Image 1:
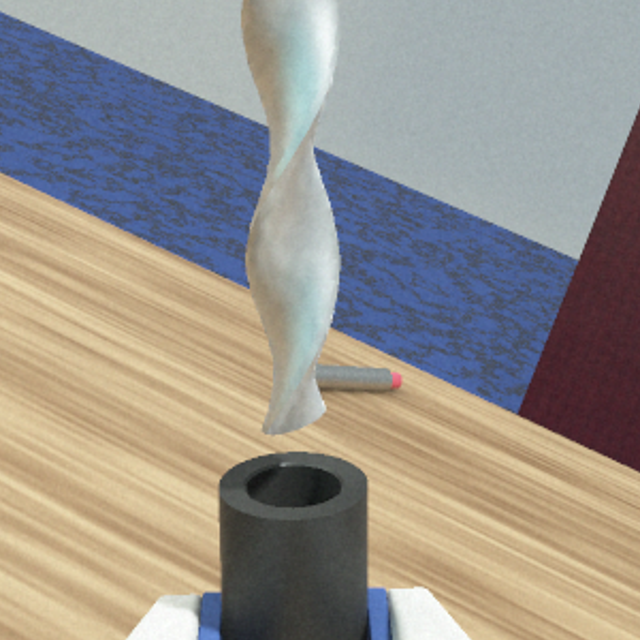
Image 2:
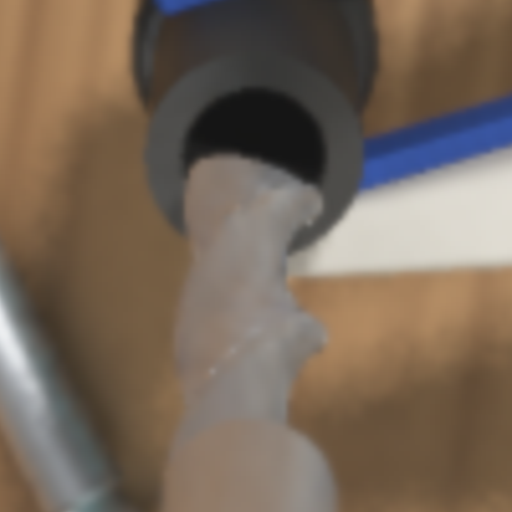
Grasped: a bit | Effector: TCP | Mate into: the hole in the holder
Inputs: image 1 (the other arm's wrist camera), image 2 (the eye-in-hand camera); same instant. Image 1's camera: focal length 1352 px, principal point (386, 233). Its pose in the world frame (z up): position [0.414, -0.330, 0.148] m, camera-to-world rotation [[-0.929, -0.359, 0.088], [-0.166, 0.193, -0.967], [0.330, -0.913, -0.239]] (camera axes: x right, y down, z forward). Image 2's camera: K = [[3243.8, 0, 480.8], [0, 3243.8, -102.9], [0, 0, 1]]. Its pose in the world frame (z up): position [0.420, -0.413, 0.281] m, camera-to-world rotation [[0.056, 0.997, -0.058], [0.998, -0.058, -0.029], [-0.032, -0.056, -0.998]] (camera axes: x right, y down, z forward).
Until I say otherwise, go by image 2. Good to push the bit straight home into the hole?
Yes. It's lined up and straight, so guide it straight in.
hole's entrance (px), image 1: (293, 484)
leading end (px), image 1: (294, 419)
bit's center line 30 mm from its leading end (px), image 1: (291, 44)
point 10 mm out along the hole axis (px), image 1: (292, 369)
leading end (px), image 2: (254, 191)
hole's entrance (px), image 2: (254, 157)
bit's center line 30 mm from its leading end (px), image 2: (250, 418)
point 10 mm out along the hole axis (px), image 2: (254, 220)
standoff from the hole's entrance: 6 mm
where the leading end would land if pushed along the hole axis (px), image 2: (254, 155)
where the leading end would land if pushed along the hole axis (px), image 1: (294, 484)
